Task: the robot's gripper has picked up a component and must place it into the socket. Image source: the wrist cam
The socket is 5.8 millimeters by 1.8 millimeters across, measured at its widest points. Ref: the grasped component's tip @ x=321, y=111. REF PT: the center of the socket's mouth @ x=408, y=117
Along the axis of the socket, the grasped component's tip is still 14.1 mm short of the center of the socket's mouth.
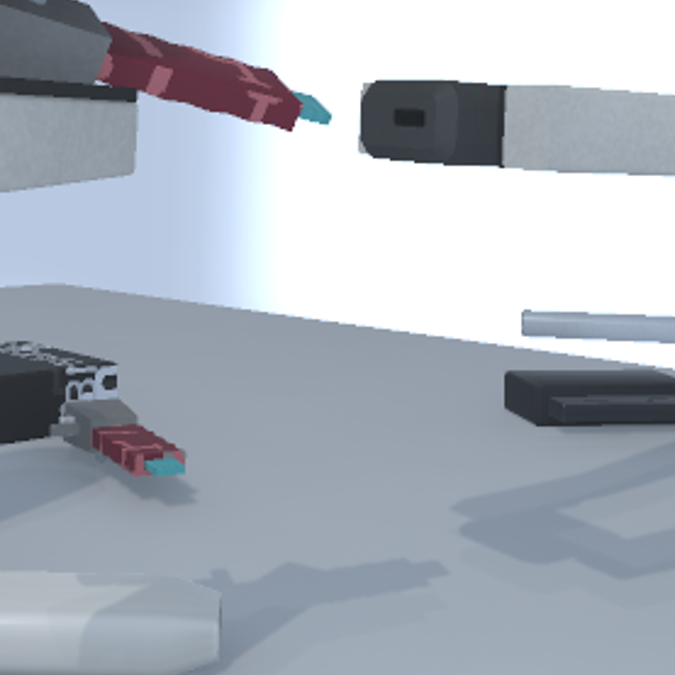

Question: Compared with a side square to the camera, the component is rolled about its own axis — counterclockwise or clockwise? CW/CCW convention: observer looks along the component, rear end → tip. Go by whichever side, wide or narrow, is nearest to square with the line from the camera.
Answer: clockwise
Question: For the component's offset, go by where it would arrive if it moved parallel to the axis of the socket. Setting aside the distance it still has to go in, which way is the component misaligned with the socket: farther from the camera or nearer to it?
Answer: Nearer
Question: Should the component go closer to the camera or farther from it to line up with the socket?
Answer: Farther
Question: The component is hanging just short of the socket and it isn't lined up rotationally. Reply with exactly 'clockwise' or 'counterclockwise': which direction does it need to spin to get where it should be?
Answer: counterclockwise
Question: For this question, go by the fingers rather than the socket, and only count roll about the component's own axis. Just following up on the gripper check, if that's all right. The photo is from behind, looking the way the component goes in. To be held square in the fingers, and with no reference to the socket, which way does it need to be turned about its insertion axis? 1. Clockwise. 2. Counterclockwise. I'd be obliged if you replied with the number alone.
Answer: 2
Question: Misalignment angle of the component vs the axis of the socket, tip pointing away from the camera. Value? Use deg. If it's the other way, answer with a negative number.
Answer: -2
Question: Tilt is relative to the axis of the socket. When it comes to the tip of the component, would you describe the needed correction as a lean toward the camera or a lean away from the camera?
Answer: Away
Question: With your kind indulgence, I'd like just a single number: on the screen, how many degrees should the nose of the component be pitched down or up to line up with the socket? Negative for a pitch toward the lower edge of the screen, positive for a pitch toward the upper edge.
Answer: +10°
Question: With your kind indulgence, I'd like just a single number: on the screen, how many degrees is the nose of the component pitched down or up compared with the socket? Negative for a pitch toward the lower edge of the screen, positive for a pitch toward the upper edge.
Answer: -10°
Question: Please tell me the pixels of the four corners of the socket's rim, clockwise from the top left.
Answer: x=394, y=109, x=424, y=110, x=423, y=126, x=393, y=124
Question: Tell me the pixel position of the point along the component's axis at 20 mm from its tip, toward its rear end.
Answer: x=165, y=68
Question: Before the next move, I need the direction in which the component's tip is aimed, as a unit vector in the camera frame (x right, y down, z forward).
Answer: [0.84, 0.23, 0.49]
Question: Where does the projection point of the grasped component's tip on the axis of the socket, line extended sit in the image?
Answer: x=313, y=111
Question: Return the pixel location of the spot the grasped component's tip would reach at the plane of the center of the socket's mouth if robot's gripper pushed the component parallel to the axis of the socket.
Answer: x=416, y=117
